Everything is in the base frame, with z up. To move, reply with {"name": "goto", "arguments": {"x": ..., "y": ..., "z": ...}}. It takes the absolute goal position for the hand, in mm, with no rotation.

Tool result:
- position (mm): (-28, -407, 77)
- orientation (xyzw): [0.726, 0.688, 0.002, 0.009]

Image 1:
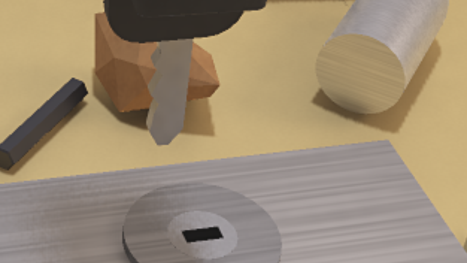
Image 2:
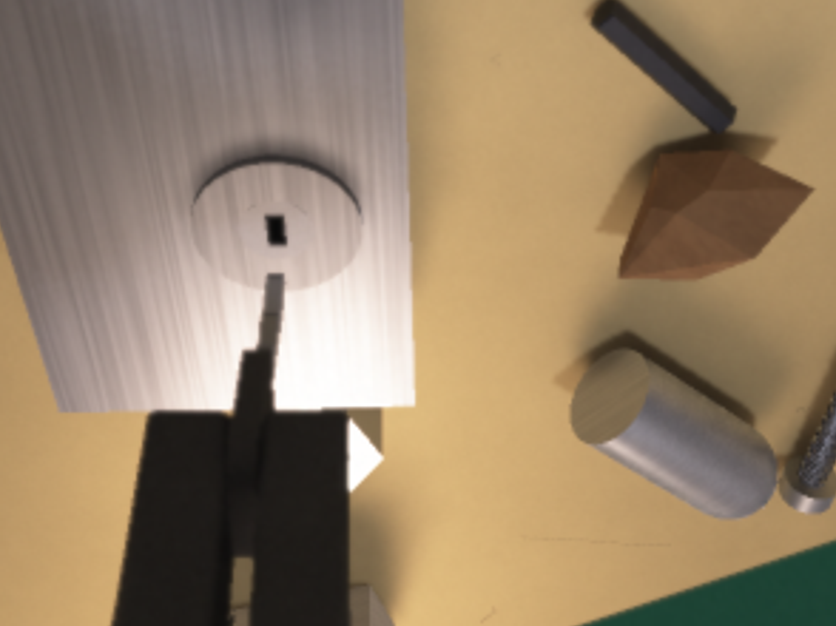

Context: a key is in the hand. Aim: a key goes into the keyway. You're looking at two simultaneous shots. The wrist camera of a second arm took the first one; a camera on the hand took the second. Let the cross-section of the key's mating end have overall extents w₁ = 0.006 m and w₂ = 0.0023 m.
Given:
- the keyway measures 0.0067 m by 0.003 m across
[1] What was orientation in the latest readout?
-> [0.726, 0.688, 0.002, 0.009]
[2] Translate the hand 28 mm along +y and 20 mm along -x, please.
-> {"name": "goto", "arguments": {"x": -48, "y": -379, "z": 77}}
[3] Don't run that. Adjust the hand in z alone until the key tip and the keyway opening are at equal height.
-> {"name": "goto", "arguments": {"x": -28, "y": -407, "z": 57}}
